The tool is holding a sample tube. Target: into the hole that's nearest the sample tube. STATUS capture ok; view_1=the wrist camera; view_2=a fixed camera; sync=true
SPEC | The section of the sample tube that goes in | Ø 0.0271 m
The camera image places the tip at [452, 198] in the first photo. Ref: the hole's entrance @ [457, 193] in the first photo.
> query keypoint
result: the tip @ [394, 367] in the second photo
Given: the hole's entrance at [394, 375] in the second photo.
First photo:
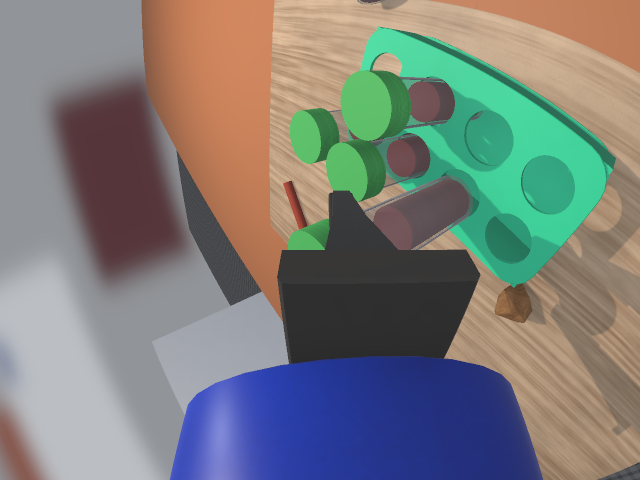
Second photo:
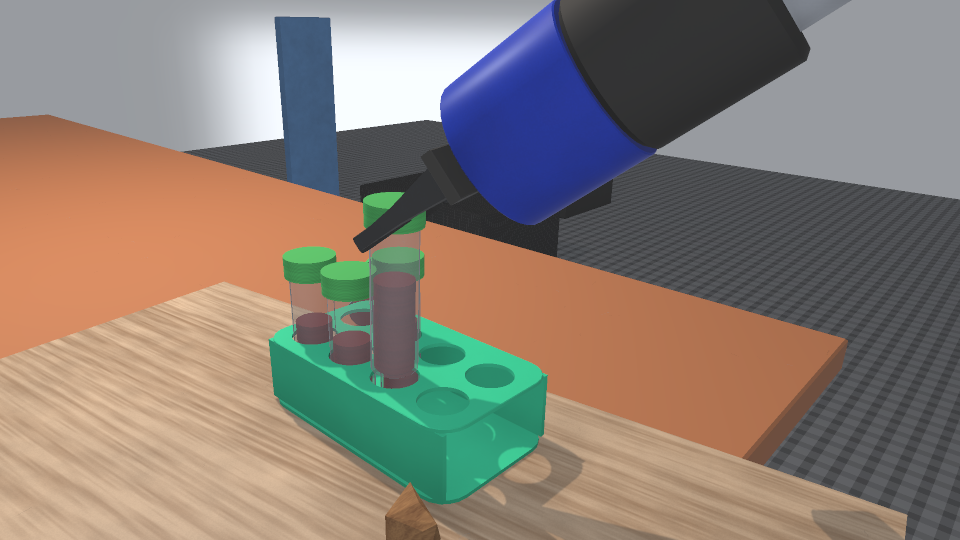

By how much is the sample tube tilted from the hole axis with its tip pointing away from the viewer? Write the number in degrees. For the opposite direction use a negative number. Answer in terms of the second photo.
1
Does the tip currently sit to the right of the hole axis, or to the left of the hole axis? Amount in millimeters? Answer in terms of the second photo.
0.2 mm left
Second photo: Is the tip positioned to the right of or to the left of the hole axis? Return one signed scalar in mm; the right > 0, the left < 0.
-0.2
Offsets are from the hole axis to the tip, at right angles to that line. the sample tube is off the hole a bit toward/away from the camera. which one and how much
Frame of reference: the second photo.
toward, 1.2 mm
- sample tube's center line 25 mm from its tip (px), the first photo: [429, 211]
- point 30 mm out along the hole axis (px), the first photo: [428, 207]
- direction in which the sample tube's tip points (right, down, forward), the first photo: [0.78, -0.37, 0.51]
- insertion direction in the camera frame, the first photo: [0.80, -0.35, 0.49]
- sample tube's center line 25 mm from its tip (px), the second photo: [394, 328]
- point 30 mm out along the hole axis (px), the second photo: [393, 328]
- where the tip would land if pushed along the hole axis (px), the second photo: [394, 376]
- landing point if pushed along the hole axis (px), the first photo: [458, 195]
